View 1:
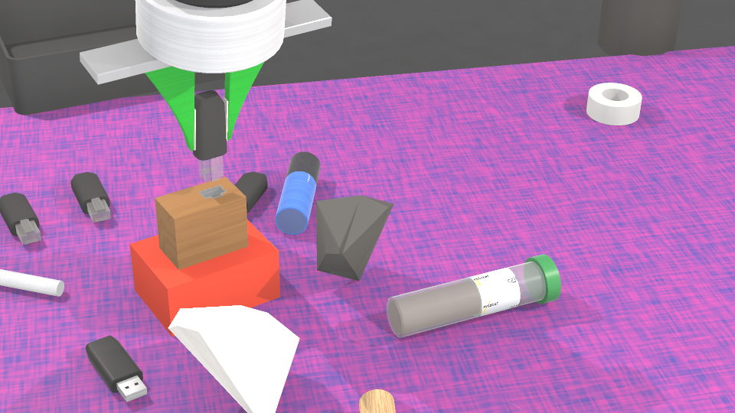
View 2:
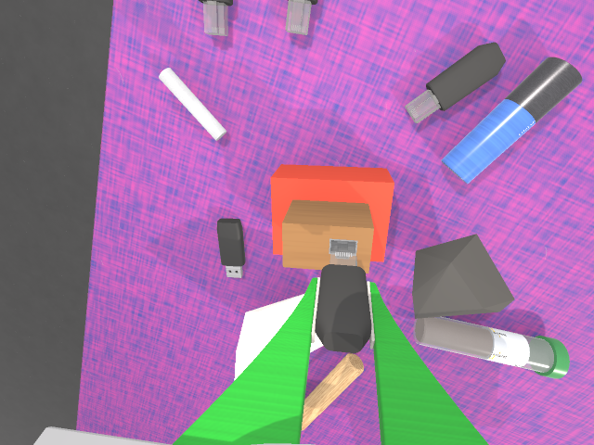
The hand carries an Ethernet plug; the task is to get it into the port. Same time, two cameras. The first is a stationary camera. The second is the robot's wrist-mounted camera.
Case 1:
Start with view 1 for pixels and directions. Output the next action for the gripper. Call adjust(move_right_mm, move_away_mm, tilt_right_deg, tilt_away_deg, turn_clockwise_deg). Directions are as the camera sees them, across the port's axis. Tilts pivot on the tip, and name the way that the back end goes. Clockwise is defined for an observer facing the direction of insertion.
adjust(0.0, 0.1, 0, 0, 0)
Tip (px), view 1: (211, 176)
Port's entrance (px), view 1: (212, 192)
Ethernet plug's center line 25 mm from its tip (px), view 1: (209, 137)
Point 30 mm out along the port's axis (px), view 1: (209, 146)
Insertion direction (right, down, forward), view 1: [-0.02, 0.84, 0.54]
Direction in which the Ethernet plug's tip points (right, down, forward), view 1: [-0.02, 0.84, 0.54]
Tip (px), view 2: (343, 258)
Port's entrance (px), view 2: (343, 247)
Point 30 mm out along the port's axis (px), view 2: (343, 282)
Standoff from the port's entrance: 10 mm
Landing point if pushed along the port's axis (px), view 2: (343, 247)
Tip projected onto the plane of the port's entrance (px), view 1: (212, 192)
